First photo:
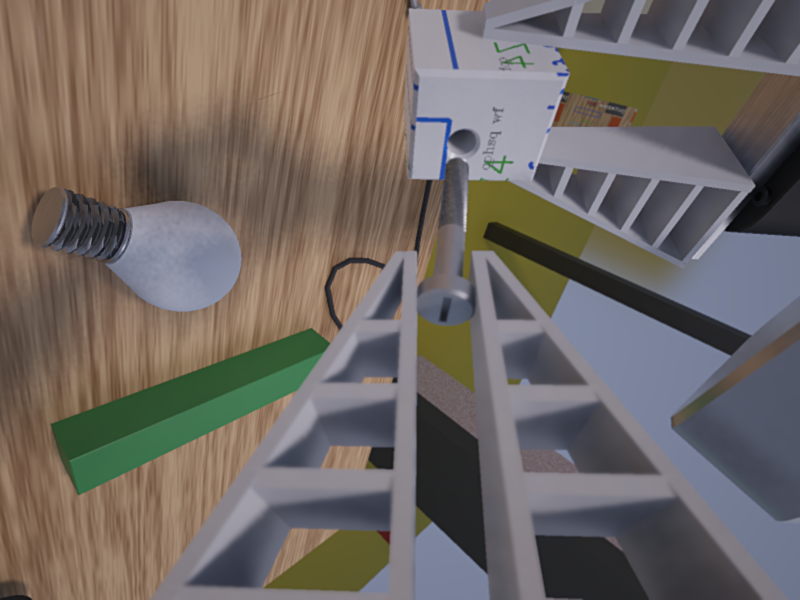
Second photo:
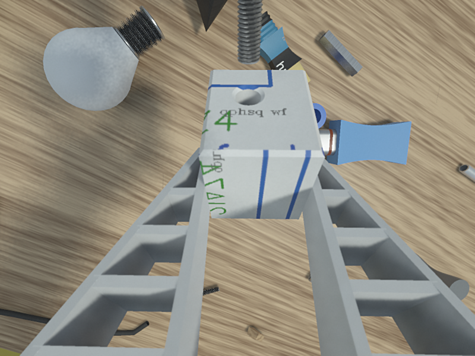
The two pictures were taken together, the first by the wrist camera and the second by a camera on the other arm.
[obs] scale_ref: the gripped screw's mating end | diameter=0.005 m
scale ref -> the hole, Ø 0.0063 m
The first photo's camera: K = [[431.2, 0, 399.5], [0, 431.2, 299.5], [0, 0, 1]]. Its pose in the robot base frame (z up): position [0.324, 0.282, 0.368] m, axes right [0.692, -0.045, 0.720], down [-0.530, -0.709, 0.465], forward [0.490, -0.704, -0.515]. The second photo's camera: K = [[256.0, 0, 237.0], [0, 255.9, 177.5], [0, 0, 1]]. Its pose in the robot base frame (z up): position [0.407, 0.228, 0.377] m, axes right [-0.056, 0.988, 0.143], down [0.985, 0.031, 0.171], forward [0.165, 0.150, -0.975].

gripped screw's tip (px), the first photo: [457, 166]
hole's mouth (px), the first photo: [462, 144]
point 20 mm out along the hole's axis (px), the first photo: [473, 206]
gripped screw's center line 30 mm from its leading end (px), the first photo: [447, 276]
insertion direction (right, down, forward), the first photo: [-0.02, -0.80, 0.60]
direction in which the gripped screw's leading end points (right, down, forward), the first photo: [0.13, -0.79, 0.60]
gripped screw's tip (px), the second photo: [248, 60]
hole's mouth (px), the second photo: [248, 94]
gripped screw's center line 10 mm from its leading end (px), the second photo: [250, 6]
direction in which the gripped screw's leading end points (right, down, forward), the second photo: [0.00, 0.69, 0.72]
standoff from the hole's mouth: 8 mm
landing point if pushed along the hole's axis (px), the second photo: [247, 89]
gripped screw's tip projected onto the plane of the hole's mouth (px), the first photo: [453, 144]
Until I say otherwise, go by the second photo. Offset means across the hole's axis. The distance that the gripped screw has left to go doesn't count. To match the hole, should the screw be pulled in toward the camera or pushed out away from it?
Pulled in
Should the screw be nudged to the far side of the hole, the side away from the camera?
No
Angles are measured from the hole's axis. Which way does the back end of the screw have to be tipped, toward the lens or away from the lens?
Toward the lens
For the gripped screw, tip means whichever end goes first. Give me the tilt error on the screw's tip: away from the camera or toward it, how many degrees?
Toward the camera, 9°
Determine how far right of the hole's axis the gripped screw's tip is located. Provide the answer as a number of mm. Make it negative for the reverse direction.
0
